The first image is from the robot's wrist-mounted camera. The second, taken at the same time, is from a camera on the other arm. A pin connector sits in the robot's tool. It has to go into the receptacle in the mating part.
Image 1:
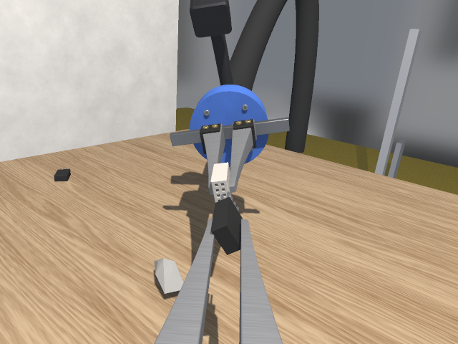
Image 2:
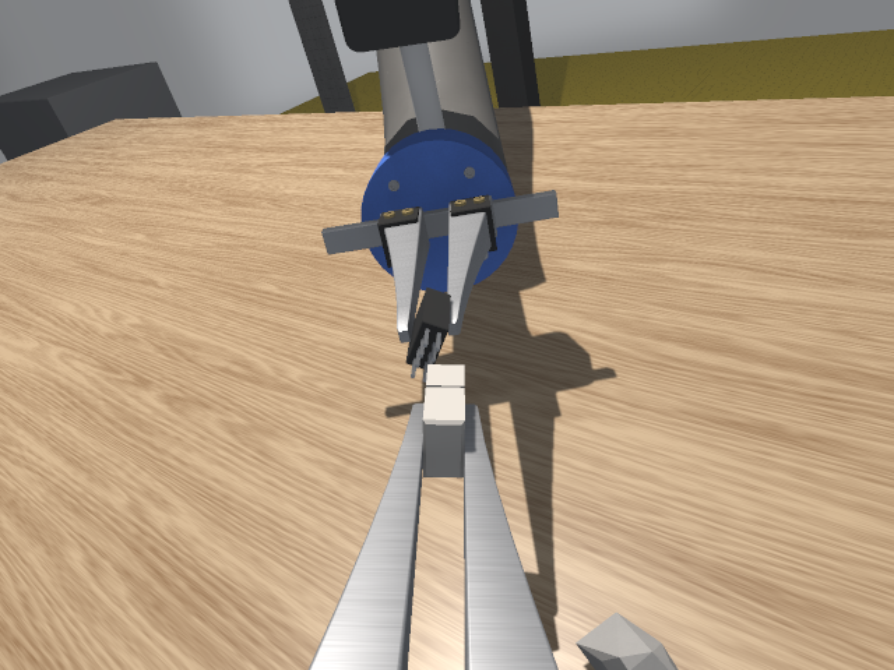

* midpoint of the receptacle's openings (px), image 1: [220, 193]
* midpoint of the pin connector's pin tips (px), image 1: [230, 201]
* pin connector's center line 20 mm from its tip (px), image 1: [228, 223]
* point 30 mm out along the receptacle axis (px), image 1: [216, 224]
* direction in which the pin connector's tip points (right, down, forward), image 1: [0.04, -0.42, 0.90]
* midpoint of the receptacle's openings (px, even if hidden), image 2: [445, 390]
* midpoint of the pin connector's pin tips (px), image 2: [425, 363]
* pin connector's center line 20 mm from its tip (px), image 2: [429, 328]
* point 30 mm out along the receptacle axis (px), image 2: [448, 334]
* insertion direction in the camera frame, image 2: [-0.01, 0.46, -0.89]
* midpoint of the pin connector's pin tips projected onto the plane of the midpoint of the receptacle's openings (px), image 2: [422, 387]
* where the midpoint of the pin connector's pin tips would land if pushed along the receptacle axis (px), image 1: [230, 190]

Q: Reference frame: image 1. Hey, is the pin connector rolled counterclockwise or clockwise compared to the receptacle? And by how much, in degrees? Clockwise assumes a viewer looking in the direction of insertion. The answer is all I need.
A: 19 deg counterclockwise

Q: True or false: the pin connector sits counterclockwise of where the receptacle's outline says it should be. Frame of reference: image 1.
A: True.

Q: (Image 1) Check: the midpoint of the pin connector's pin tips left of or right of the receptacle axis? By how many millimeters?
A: 5.5 mm right

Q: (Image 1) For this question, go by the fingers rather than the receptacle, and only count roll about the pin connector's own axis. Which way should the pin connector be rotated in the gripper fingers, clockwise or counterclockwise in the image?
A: Clockwise

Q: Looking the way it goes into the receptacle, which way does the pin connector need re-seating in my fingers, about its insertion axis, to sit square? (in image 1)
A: Clockwise

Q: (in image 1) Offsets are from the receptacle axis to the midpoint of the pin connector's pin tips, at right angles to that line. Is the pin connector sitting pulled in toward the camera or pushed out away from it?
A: Pulled in toward the camera, 2.4 mm.

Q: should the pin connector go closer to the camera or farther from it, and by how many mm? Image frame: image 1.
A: farther from the camera, 2.4 mm

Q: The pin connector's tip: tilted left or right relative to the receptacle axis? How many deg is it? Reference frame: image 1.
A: 0 deg

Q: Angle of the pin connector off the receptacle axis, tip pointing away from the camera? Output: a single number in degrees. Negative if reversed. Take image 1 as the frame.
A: 0

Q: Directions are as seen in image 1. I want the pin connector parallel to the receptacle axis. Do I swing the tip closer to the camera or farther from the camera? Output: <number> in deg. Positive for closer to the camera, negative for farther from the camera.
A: 0

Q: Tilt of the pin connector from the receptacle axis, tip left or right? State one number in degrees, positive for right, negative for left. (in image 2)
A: 0
